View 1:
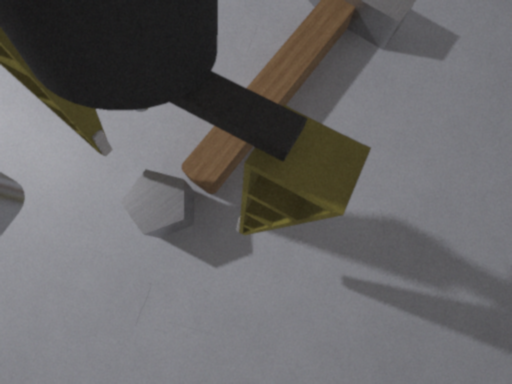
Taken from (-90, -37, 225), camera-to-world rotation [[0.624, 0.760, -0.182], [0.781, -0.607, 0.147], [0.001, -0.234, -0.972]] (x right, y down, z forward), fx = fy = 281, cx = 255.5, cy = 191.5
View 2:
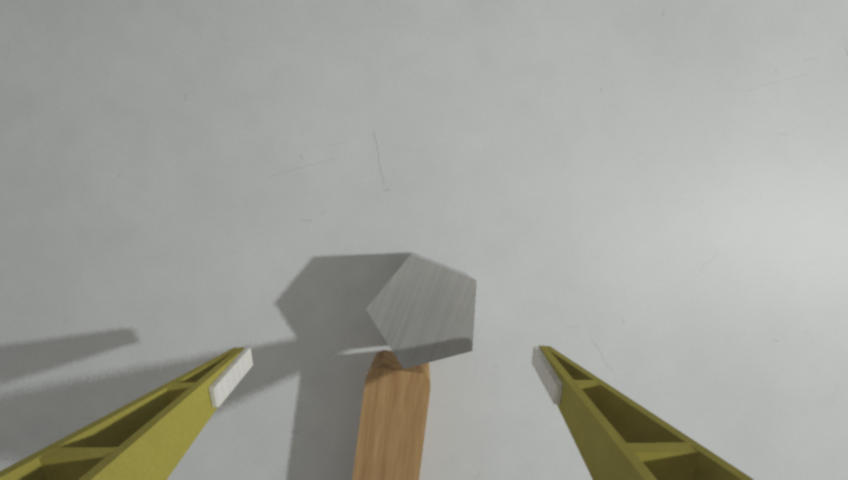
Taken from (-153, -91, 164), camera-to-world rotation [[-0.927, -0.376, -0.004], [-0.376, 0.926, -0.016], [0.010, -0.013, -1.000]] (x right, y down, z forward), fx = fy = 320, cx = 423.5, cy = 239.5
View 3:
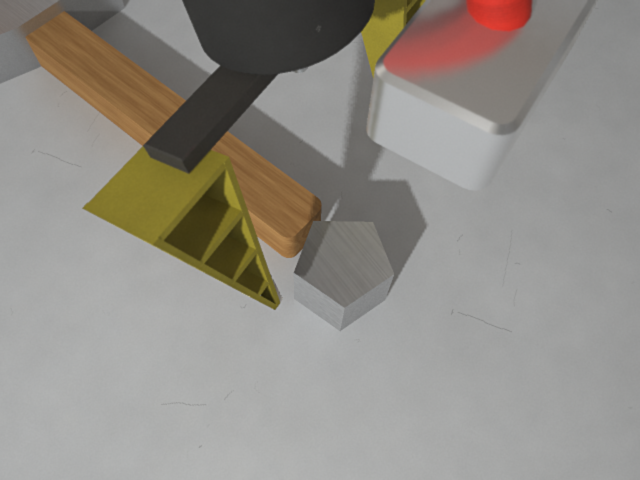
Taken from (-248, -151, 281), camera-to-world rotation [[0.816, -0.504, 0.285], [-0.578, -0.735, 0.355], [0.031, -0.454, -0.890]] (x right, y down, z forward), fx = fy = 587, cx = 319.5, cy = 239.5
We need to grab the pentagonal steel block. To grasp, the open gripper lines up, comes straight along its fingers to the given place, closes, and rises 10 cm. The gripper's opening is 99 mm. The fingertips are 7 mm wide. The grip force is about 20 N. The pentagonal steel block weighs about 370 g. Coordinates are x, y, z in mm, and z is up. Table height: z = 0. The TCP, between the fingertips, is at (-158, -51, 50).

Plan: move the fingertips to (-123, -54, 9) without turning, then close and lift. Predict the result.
A finger hits the pentagonal steel block on the way in.

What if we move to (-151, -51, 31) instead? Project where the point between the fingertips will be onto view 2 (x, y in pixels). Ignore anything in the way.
(380, 332)

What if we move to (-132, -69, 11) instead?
(362, 271)

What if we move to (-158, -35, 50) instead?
(375, 398)

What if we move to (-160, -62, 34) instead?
(410, 317)
